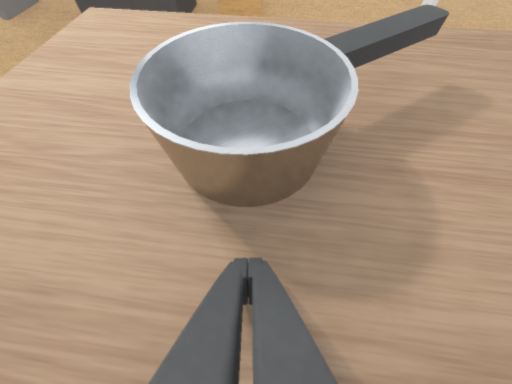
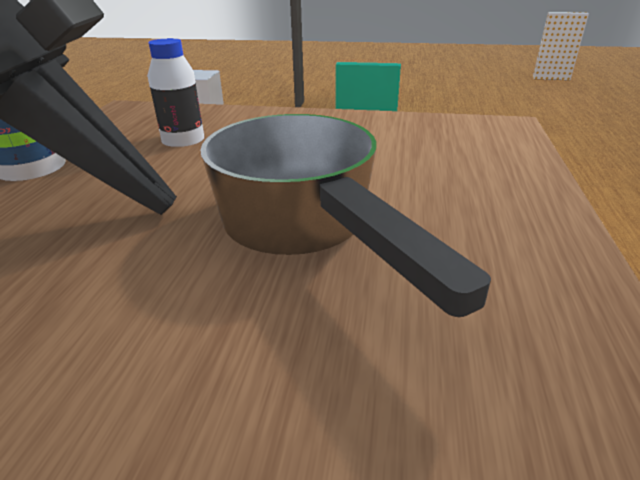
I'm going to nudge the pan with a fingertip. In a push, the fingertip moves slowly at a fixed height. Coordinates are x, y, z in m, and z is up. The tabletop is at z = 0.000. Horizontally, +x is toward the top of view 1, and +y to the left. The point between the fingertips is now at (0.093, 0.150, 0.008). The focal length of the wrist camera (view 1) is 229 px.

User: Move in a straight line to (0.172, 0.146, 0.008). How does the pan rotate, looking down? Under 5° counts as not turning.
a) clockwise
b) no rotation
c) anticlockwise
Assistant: b

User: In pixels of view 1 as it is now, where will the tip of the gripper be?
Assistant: (254, 155)

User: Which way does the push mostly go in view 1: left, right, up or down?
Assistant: up

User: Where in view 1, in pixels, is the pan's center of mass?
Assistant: (257, 117)
